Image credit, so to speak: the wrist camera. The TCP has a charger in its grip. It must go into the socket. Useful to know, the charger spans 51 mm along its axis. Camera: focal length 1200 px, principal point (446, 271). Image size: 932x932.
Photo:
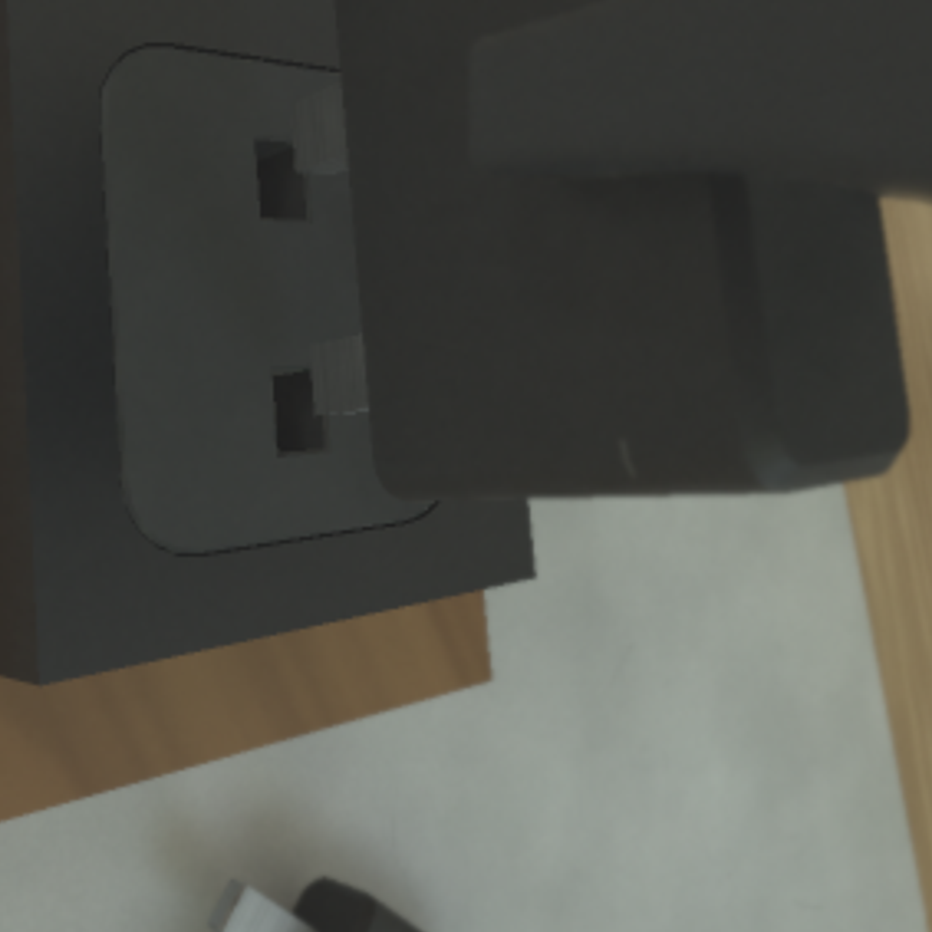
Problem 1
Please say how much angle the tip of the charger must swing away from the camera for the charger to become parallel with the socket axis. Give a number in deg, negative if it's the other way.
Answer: 0
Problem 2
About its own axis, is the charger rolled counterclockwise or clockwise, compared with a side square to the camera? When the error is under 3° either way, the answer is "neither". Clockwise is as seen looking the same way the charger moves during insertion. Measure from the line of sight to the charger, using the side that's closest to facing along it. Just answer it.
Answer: Clockwise
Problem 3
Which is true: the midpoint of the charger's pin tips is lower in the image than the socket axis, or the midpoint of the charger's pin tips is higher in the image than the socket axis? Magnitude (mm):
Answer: Higher, 2 mm
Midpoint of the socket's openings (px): (292, 293)
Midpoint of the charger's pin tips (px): (317, 259)
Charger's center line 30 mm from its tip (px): (552, 191)
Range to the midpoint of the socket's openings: 11.4 cm
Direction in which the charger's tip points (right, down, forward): [-0.65, 0.16, 0.75]
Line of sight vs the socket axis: 34°
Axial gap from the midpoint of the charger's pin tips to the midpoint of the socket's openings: 5 mm
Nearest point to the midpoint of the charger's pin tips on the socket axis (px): (323, 284)
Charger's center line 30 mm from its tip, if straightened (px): (552, 191)
